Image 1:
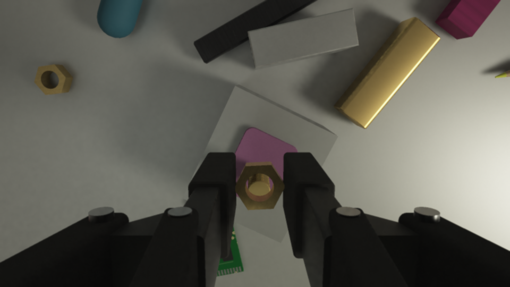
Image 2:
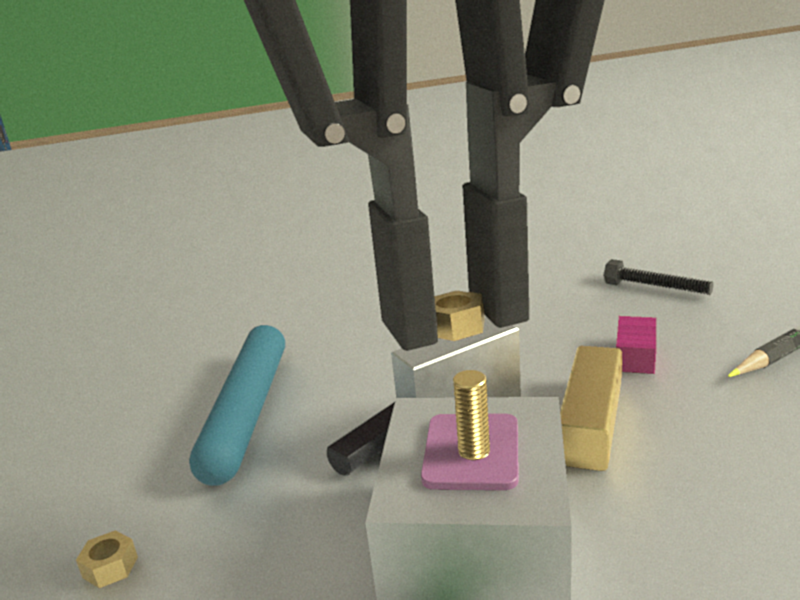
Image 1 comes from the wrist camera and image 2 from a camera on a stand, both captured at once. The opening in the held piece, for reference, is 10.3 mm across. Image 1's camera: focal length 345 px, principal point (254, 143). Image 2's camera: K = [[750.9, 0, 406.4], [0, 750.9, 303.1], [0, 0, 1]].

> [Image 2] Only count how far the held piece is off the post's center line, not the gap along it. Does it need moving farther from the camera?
No.
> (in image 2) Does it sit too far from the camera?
Yes.
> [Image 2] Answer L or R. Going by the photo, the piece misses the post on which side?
L
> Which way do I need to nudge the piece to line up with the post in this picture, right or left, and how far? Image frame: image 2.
Right, 3 mm
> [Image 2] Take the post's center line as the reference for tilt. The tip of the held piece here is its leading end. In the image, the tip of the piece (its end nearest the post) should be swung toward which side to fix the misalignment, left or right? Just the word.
left
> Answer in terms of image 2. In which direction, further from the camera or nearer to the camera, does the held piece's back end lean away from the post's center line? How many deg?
4° further
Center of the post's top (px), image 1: (259, 192)
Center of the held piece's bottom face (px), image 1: (259, 182)
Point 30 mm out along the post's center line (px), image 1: (260, 221)
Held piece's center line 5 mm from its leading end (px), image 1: (259, 185)
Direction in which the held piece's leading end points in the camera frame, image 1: [0.02, -0.10, 0.99]
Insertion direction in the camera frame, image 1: [0.00, -0.19, 0.98]
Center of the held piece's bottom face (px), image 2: (456, 328)
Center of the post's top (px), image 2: (469, 377)
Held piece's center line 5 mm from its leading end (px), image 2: (454, 312)
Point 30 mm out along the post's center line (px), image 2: (463, 284)
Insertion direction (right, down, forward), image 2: [0.09, 0.90, 0.43]
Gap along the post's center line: 13 mm
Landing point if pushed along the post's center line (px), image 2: (459, 365)
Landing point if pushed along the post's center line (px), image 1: (259, 173)
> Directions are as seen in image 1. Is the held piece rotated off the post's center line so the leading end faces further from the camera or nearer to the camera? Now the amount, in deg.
5° further
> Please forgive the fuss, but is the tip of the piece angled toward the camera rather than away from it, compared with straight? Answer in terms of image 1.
No
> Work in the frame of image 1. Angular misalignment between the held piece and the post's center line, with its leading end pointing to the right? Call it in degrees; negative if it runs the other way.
+1
